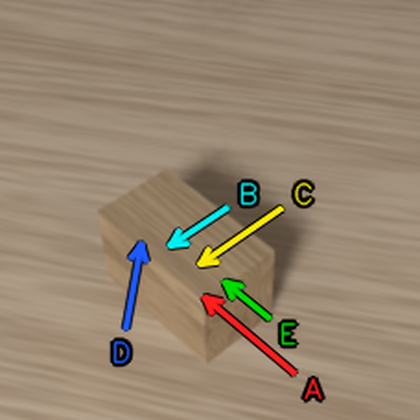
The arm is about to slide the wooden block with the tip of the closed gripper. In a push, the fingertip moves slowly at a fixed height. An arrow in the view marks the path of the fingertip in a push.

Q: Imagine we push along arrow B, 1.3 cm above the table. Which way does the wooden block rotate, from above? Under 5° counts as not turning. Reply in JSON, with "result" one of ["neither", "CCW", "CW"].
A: {"result": "CCW"}
